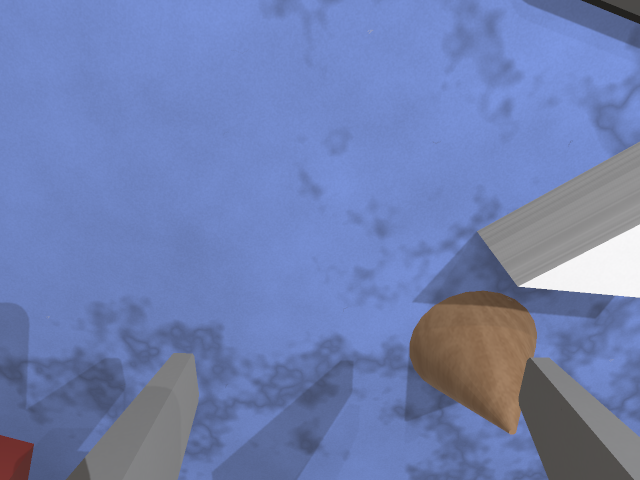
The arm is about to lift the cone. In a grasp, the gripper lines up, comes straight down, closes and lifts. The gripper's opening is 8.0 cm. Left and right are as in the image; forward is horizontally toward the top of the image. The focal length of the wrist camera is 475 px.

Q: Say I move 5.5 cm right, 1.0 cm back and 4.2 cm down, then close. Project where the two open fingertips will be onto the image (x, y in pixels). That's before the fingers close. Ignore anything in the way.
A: [394, 316] and [633, 319]

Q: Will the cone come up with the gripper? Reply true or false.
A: false

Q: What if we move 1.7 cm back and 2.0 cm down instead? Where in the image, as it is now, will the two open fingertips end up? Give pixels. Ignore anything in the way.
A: [219, 374] and [487, 377]
